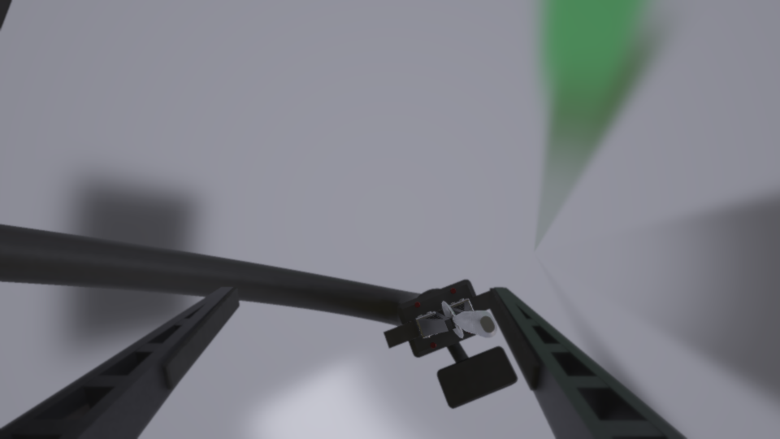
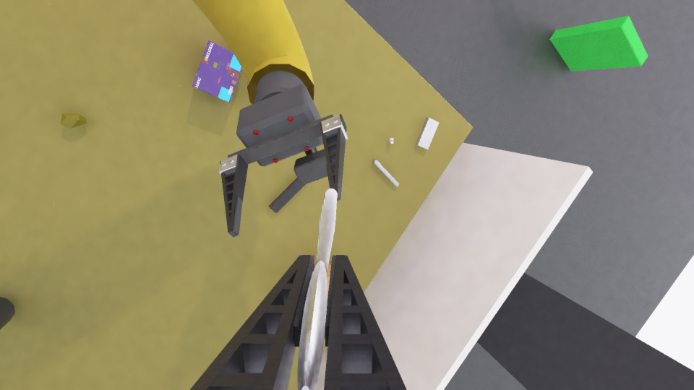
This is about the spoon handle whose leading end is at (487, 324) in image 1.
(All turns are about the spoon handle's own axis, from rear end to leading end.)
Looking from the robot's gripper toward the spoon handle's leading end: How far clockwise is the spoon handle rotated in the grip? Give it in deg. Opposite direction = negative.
5.7

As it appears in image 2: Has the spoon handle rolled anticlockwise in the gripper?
no

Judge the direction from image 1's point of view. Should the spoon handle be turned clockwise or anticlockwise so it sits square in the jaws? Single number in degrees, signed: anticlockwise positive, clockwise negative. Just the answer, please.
-5.7
